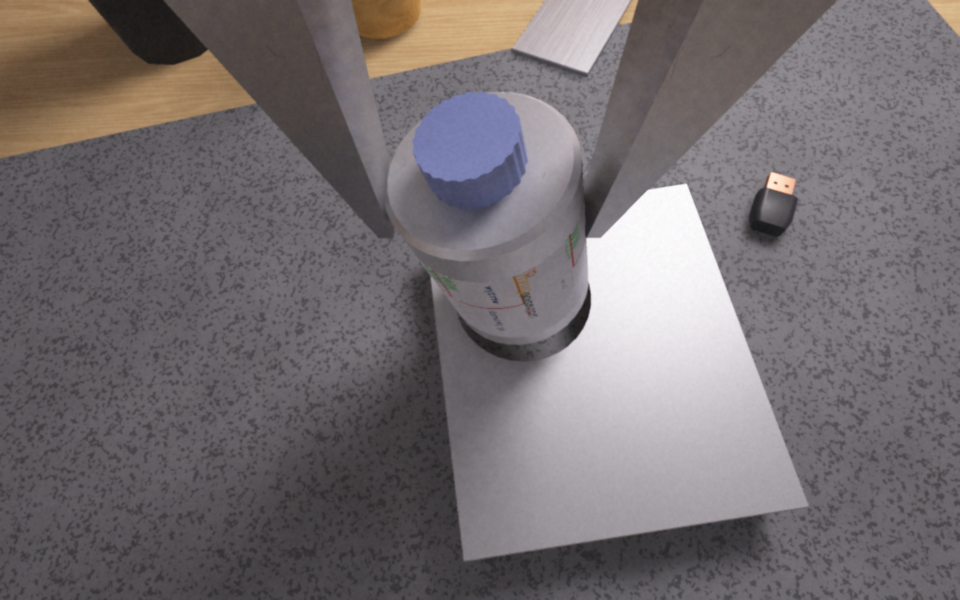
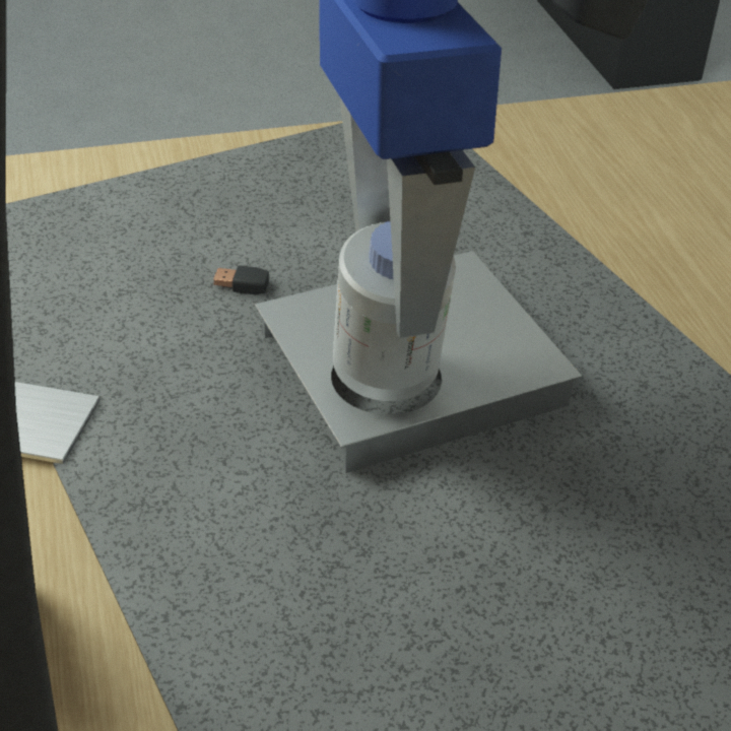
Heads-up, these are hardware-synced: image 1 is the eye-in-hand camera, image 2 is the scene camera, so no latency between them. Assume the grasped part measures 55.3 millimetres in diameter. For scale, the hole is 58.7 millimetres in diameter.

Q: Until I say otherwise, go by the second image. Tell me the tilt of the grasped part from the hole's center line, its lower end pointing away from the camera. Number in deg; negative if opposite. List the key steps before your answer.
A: If it were straight, the grasped part would be seen about 50° from end-on
It's seen about 40° from end-on
Its upper end leans 50 - 40 = 10° toward the camera, so its lower end points away from the camera
Answer: 10
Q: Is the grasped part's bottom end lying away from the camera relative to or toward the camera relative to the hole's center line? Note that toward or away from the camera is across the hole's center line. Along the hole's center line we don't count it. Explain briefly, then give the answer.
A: The second image: lower end at x=385, y=361, hole at x=386, y=376
The first image: lower end at x=519, y=281, hole at x=522, y=295
Let g be the gap along the axis, d the offset away from the second image's camera, and s the offset to the right in the second image
s ≈ -0.7 mm
In the second image it looks 7.8 mm out along the axis: 0.75 g + 0.66 d = 7.8
In the first image it looks -1.4 mm across the axis (right is positive): 0.97 d - 0.25 s = -1.4
Solving: g = 11.8 mm, d = -1.6 mm
Answer: Toward
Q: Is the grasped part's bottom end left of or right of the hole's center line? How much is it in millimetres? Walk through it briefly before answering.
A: Lower end at x=385, y=361, hole at x=386, y=376
Gap along the axis ≈ 11.8 mm
Pushed straight in, it lands at x=384, y=378
Its miss has a component of 1.4 px left
Scale that way ≈ 1.9 px/mm
Offset = 1.4 / 1.9 = 0.7 mm
Answer: Left, 0.7 mm
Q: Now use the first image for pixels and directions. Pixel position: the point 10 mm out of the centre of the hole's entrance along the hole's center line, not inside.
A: x=522, y=285
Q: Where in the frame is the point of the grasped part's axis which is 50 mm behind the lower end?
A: x=495, y=215
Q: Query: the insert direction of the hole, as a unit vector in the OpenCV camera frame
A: [0.06, 0.38, 0.92]
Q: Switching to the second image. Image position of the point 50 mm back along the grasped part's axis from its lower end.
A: x=393, y=295
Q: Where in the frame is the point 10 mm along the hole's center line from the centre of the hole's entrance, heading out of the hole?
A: x=387, y=362
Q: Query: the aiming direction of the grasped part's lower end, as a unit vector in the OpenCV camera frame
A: [-0.07, 0.65, 0.76]
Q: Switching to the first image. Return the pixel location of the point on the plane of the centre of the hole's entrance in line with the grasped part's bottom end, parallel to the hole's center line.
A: x=519, y=292
